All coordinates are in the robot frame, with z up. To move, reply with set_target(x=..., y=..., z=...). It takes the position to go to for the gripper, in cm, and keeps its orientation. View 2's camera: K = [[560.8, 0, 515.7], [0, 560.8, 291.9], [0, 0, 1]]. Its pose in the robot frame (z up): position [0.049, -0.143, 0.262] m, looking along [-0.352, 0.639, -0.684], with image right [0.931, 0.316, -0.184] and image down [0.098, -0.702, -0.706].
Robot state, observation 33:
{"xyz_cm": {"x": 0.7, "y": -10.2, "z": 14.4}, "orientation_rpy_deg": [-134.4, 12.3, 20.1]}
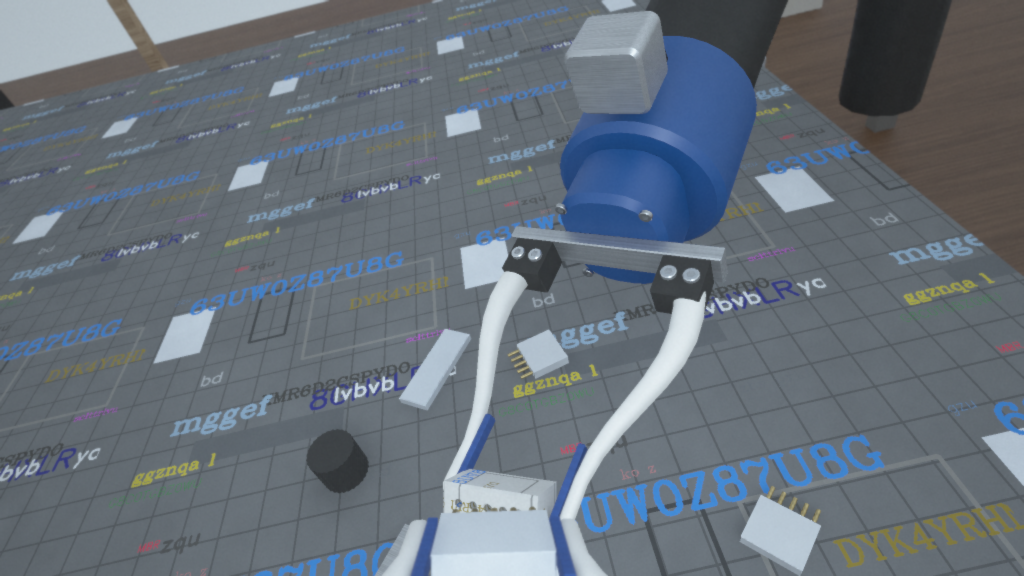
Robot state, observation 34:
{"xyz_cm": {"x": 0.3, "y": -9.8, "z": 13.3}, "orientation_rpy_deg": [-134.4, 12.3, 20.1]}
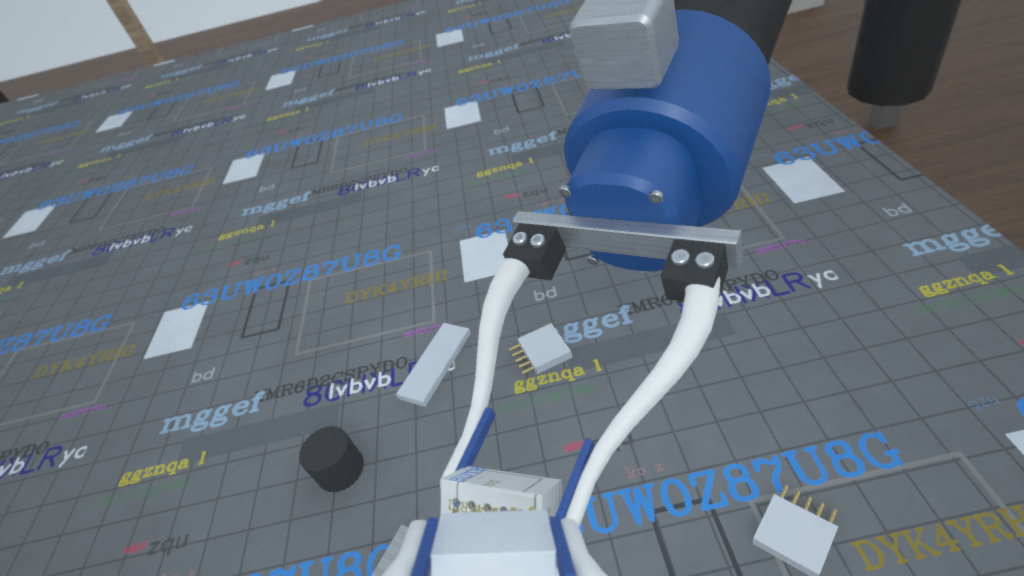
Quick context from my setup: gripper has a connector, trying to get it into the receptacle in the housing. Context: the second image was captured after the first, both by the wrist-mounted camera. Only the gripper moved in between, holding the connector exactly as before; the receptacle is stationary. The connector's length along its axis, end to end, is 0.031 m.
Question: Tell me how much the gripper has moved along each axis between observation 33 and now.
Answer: {"x": -0.4, "y": 0.4, "z": -1.1}
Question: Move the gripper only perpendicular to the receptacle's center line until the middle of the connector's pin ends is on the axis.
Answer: set_target(x=-0.2, y=-9.9, z=13.1)
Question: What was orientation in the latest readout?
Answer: [-134.4, 12.3, 20.1]
